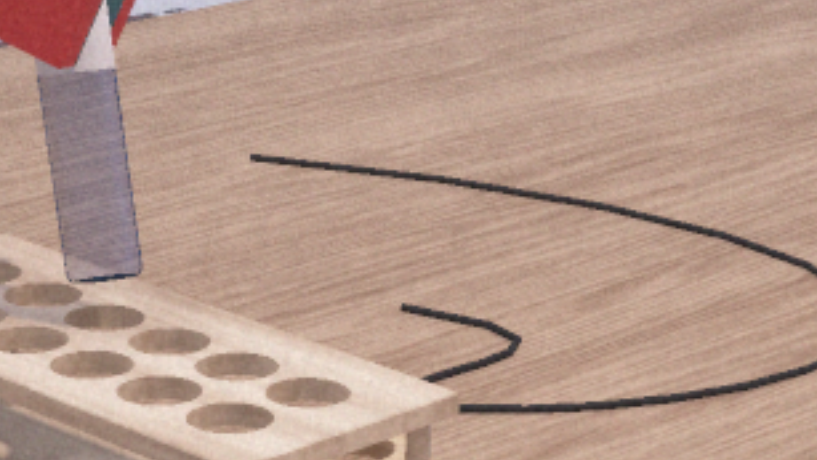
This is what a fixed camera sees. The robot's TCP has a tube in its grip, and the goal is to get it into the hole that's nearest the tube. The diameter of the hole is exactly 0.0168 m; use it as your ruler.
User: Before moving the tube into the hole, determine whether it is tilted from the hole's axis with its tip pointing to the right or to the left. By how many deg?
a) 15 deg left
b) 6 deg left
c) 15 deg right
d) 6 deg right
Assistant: d

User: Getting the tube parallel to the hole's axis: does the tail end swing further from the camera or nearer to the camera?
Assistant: Nearer

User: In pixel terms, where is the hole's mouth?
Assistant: (104, 317)

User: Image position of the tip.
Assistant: (105, 278)

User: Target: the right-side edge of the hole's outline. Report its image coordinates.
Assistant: (145, 317)

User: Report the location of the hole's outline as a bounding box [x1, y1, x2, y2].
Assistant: [63, 304, 145, 331]

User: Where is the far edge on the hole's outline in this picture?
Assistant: (104, 304)

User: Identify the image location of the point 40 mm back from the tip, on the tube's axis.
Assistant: (77, 81)

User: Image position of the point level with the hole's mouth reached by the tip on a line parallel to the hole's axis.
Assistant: (106, 317)
